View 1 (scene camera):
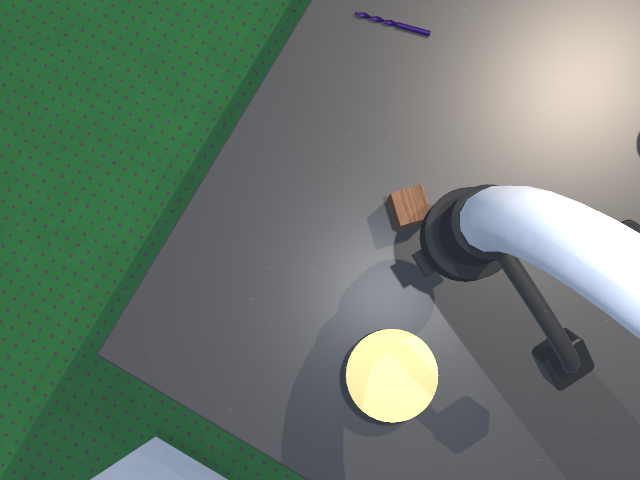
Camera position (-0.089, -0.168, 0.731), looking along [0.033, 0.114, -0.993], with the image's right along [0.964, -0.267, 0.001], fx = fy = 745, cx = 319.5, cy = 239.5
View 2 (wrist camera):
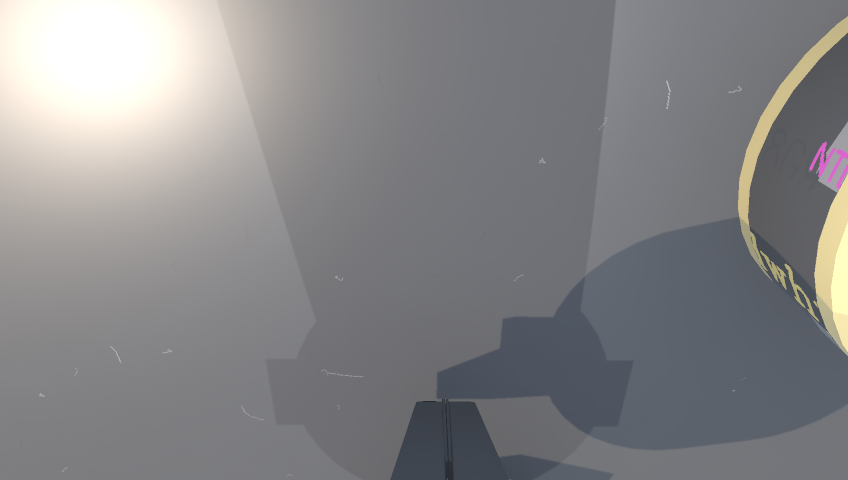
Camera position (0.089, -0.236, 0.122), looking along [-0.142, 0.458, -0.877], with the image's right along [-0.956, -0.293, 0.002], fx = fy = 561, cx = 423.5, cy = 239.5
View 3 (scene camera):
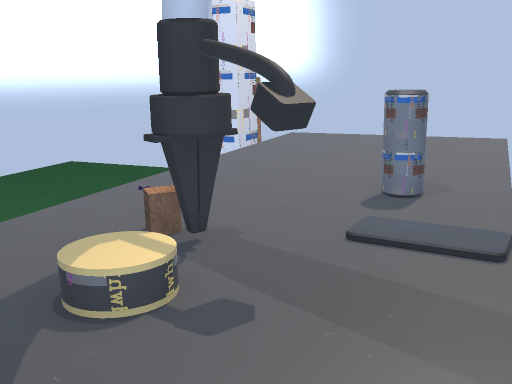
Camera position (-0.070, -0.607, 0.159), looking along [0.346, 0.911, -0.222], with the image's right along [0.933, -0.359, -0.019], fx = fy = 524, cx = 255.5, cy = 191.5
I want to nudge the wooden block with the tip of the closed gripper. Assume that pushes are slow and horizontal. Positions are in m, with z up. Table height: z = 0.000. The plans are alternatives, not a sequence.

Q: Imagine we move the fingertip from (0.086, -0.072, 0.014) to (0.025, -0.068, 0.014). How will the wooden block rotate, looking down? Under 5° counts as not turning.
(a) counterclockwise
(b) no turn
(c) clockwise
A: a

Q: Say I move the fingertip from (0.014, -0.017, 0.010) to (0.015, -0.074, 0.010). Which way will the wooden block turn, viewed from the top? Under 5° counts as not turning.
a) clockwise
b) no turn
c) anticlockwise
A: c
